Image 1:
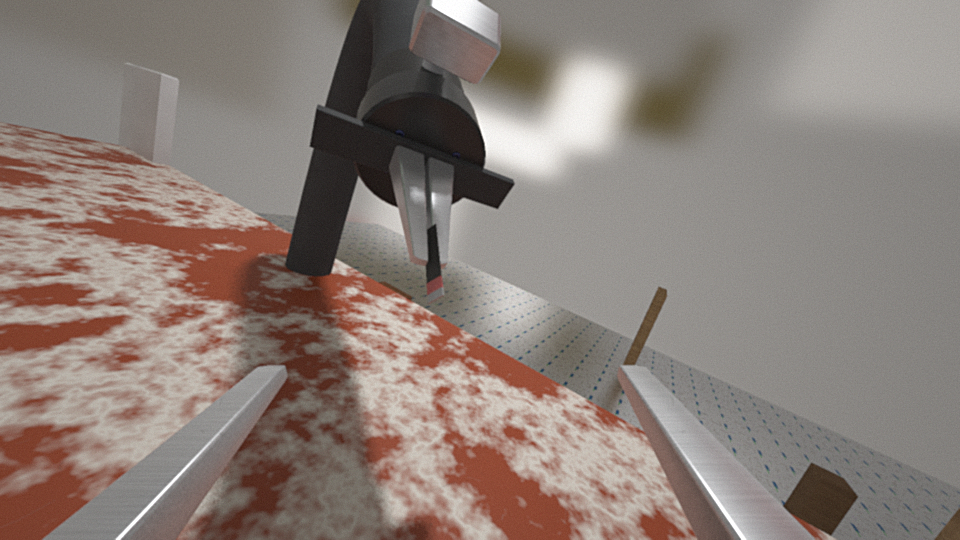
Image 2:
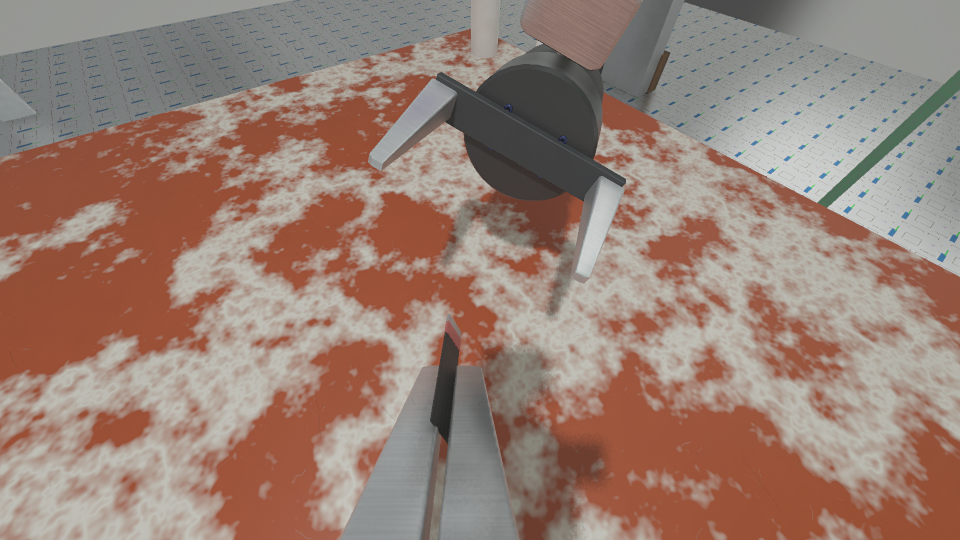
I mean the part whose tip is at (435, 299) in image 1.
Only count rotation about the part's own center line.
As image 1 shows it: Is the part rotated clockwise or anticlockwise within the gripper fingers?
clockwise

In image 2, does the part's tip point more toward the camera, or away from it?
away

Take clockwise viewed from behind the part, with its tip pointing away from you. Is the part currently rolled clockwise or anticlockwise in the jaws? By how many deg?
27° anticlockwise

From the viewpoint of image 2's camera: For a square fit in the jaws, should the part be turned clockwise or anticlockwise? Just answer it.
clockwise
